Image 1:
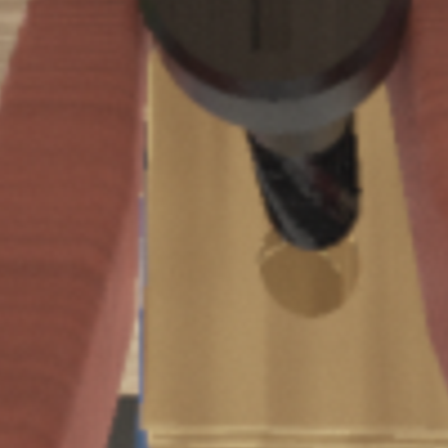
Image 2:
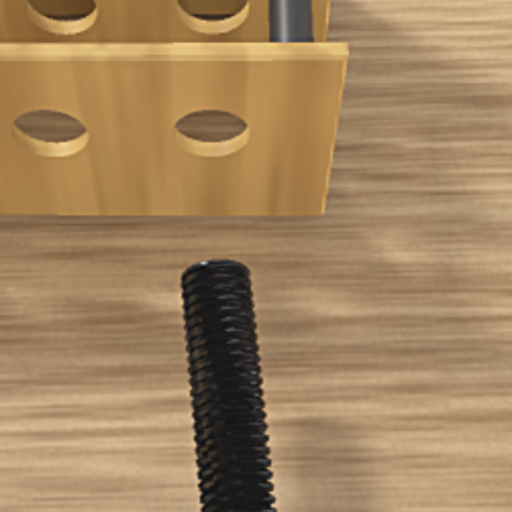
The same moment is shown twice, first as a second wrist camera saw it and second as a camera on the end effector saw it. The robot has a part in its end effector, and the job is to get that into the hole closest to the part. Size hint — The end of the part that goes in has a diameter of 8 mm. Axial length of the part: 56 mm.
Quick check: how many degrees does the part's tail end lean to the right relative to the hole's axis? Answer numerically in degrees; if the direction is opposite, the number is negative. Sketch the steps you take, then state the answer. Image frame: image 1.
Tip at [313, 200]
30 mm back along its center line: [294, 92]
If it were straight, that would be at [338, 114]
The difference has a component of 43.0 px to the left
At about 15.16 px/mm, that's 43.0 / 15.16 = 2.8 mm
Its tail end leans asin(2.8 / 30) = 5° that way, so its tip points to the right
Answer: -5
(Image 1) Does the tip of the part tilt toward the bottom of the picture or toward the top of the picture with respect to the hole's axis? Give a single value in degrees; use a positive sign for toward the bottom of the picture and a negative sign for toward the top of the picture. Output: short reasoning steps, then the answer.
Tip at [313, 200]
30 mm back along its center line: [294, 92]
If it were straight, that would be at [338, 114]
The difference has a component of 22.9 px toward the top of the picture
At about 15.86 px/mm, that's 22.9 / 15.86 = 1.4 mm
Its tail end leans asin(1.4 / 30) = 3° that way, so its tip points toward the bottom of the picture
Answer: 3
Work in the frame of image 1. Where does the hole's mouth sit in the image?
[309, 260]
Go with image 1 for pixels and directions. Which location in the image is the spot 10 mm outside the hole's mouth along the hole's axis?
[315, 241]
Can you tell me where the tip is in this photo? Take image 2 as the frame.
[215, 274]
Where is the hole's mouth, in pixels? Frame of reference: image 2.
[211, 133]
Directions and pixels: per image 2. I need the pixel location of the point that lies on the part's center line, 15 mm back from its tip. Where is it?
[227, 401]
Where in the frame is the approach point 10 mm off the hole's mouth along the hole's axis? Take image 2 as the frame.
[210, 206]
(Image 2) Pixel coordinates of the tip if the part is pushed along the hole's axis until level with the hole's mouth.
[216, 143]
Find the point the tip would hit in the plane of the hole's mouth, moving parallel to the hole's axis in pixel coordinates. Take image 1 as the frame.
[302, 237]
